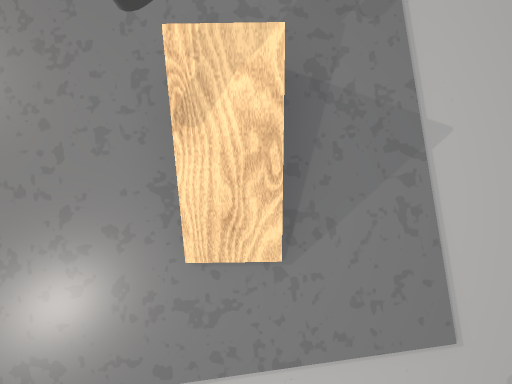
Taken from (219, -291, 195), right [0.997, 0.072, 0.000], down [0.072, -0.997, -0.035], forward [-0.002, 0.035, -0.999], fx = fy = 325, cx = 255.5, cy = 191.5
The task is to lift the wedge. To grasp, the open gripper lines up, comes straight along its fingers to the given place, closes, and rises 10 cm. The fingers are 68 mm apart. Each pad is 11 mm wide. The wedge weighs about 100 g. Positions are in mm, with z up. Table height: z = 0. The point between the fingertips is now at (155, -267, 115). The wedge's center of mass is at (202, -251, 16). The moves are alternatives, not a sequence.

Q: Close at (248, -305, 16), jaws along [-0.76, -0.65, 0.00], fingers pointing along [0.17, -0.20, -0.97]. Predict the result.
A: The fingers miss it, and close on air.

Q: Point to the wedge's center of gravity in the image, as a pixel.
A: (230, 128)

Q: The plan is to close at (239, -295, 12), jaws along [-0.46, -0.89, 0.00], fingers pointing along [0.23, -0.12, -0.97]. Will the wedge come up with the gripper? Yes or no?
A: No

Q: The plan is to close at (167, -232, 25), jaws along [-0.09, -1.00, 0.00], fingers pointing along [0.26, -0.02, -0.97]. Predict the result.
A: A finger catches its edge, and pushes it aside.

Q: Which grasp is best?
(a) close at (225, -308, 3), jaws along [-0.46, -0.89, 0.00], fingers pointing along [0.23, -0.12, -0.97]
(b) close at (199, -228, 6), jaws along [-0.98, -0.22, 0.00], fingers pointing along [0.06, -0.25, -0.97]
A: (b)

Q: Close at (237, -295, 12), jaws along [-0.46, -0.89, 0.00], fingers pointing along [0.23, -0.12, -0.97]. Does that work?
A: No.

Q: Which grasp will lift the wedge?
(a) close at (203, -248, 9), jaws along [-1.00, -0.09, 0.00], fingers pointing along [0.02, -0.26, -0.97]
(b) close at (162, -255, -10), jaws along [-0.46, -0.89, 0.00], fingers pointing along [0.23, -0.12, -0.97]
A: (a)
